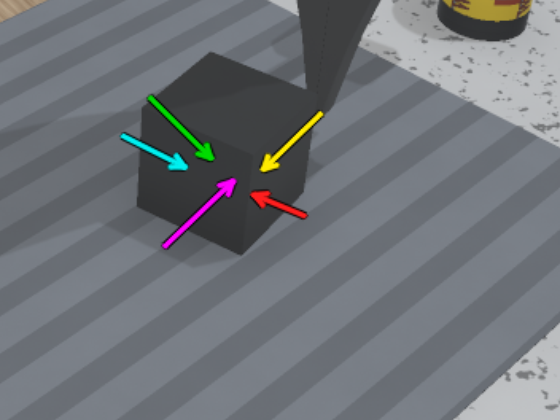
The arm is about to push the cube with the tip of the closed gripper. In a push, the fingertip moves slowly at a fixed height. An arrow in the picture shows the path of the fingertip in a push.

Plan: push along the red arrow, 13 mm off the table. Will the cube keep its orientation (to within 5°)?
Yes

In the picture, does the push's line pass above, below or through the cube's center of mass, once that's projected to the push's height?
Through it

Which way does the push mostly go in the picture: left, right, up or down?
left
